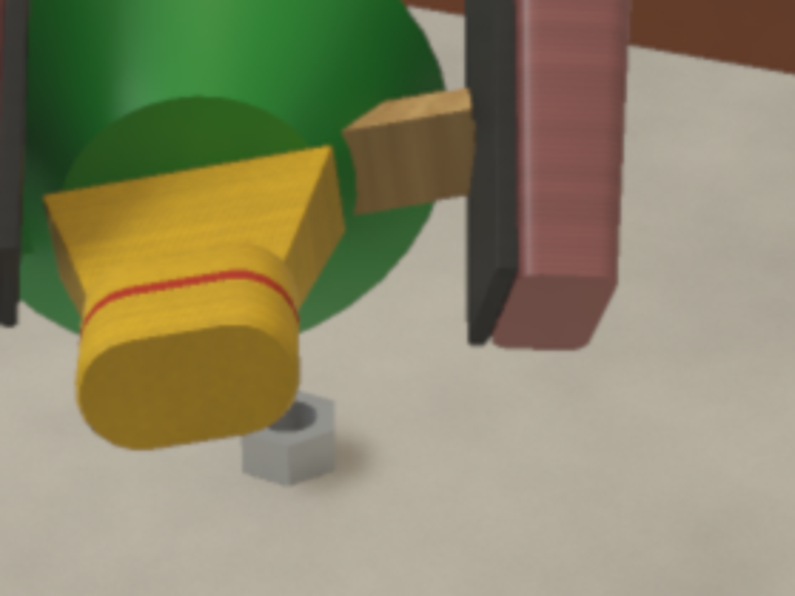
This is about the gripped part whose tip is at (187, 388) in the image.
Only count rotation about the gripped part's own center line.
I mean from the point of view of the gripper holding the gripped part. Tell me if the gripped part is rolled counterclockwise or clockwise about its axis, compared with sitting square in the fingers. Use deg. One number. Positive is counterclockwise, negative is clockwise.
-14
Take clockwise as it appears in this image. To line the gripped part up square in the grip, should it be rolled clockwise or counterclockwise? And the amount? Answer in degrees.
14° clockwise
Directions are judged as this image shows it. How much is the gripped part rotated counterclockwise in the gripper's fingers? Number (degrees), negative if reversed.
14
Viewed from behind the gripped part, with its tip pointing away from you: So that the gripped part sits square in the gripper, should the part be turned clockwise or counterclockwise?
Counterclockwise
